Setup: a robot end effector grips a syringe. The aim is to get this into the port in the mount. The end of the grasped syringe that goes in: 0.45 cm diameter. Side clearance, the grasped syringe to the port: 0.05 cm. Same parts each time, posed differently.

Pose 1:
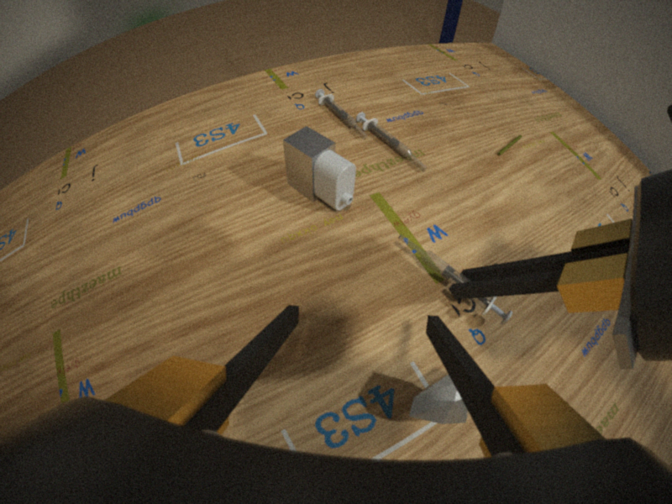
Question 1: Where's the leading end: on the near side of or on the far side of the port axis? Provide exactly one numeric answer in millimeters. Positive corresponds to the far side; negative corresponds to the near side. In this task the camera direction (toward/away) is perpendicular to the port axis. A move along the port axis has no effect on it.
0.0
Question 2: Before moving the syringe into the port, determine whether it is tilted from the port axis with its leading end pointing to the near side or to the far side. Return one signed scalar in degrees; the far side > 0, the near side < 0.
0

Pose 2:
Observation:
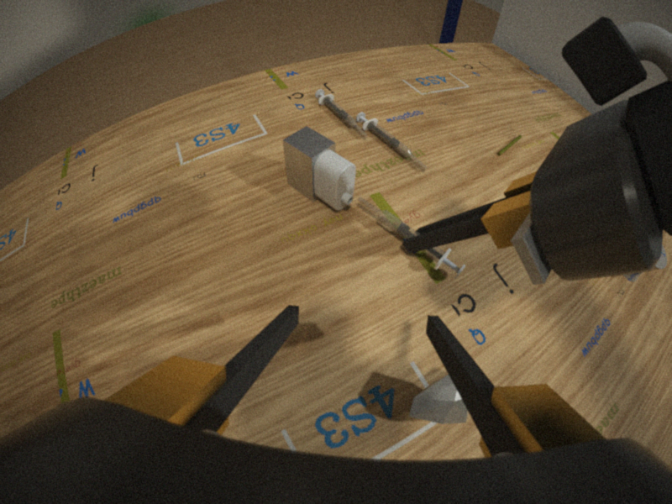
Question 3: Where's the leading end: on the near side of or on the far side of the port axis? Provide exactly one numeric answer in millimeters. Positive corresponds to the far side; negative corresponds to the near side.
8.6
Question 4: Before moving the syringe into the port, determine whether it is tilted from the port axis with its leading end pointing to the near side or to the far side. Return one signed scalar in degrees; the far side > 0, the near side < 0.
0

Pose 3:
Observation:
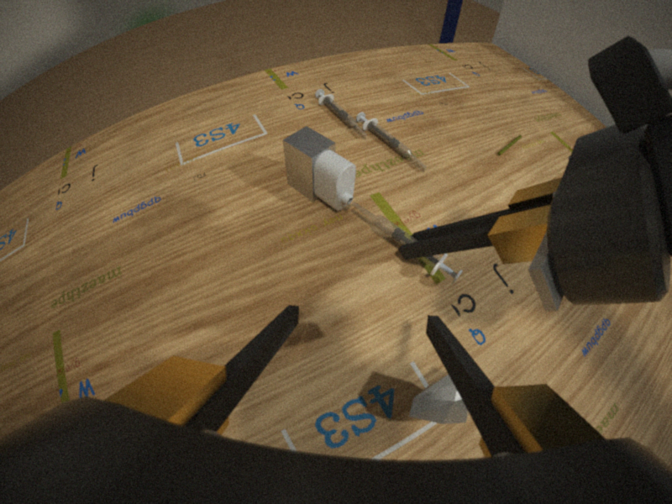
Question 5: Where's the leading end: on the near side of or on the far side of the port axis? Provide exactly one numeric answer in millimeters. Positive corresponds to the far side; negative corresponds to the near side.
3.0
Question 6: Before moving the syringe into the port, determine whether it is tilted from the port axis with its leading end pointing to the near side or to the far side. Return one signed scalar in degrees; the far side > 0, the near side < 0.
0

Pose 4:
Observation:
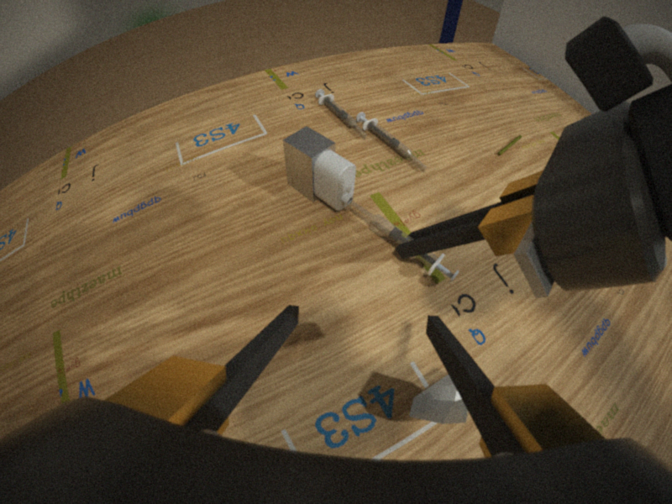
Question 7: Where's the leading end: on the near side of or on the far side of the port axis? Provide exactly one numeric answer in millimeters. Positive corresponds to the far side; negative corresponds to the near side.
2.9
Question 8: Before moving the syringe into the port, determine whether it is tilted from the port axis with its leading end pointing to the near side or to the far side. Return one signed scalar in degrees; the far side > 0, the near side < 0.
0

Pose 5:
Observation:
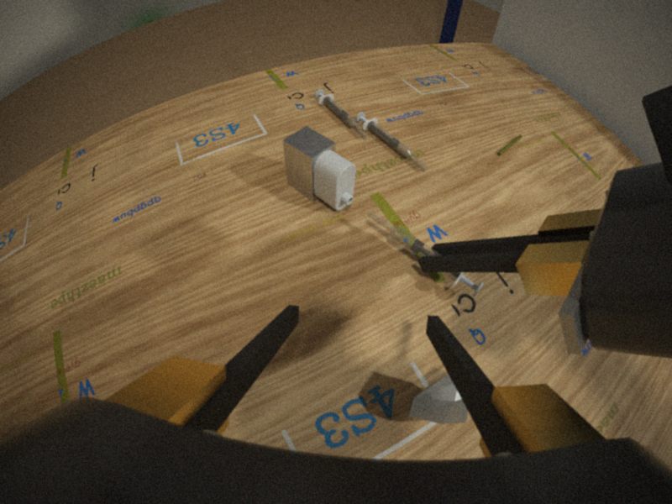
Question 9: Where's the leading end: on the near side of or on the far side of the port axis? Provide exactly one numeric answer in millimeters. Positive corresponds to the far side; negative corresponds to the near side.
-1.2
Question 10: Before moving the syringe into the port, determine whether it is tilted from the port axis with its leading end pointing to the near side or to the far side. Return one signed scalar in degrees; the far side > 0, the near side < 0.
-1

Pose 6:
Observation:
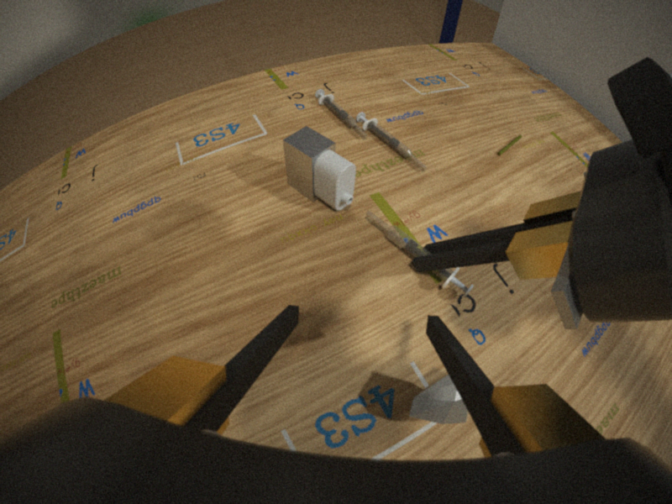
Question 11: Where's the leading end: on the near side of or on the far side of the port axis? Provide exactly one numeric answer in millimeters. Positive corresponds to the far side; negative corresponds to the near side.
6.7
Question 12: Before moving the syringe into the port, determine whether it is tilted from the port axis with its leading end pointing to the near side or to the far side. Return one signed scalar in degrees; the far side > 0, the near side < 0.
1

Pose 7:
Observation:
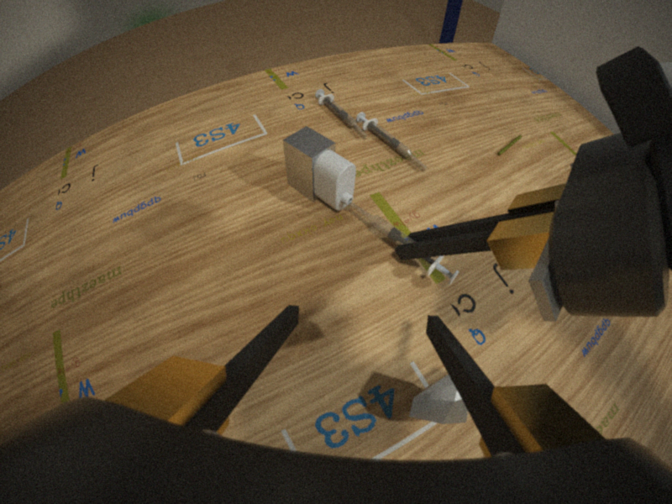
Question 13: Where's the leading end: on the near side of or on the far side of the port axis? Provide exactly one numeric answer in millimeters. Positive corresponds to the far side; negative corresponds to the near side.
2.7
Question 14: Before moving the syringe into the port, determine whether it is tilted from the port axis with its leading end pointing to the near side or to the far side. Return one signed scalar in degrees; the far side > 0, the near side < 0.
3

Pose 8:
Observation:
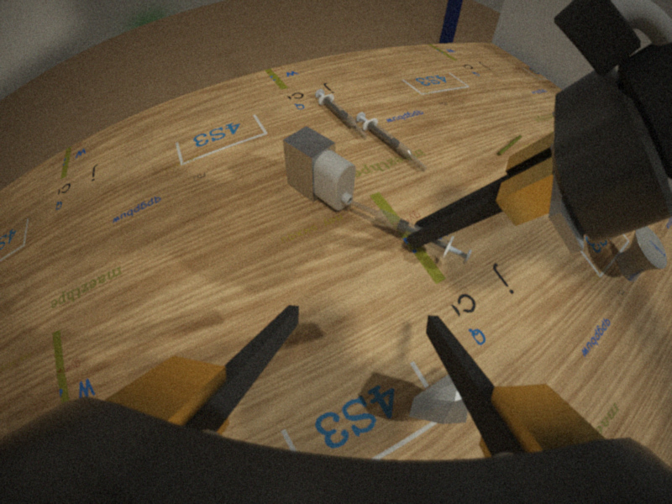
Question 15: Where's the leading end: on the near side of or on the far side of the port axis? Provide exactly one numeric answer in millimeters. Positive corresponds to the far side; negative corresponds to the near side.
1.1
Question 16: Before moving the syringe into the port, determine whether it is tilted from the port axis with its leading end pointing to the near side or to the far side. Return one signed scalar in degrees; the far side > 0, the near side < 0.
-4
